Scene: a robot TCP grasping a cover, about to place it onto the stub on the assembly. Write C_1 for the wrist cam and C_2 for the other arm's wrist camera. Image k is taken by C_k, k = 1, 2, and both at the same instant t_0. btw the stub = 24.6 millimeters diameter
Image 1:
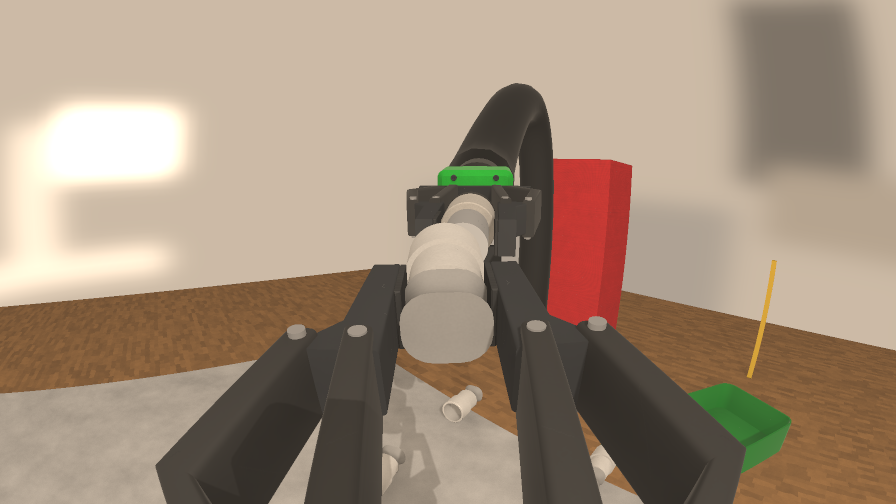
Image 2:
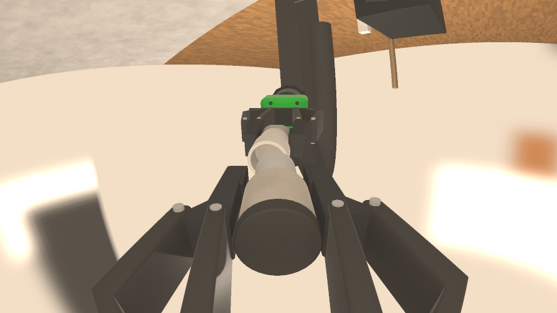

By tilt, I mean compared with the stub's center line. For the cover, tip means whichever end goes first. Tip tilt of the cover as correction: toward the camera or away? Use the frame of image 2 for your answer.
As correction, the tip should be tilted 3° toward the camera.
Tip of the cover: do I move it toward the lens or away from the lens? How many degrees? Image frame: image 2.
Toward the lens, 3°
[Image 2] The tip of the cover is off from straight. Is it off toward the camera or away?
away
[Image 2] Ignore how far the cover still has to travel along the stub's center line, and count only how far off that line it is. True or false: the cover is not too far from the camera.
False
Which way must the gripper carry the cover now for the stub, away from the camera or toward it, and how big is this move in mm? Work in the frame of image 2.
Toward the camera, 4.2 mm.
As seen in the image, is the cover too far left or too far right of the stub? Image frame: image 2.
Too far left
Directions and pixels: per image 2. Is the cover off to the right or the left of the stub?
It's off to the left.
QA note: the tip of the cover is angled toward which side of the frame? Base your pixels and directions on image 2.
Left
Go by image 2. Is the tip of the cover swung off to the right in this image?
No.
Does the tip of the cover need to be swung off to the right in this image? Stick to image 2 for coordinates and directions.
Yes.
